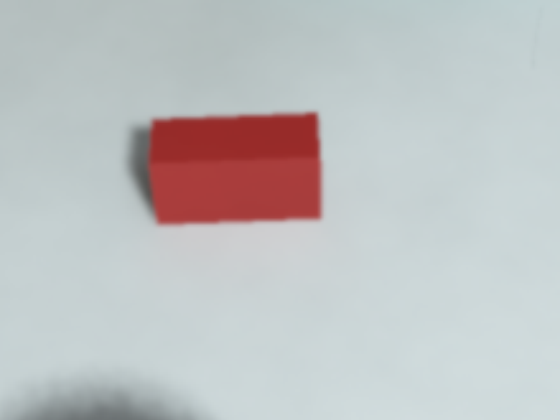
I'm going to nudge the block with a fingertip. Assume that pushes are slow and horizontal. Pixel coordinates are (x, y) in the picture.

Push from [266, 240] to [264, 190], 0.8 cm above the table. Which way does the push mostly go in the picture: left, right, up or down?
up

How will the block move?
It slides, and turns counterclockwise by about 30° (seen from above).
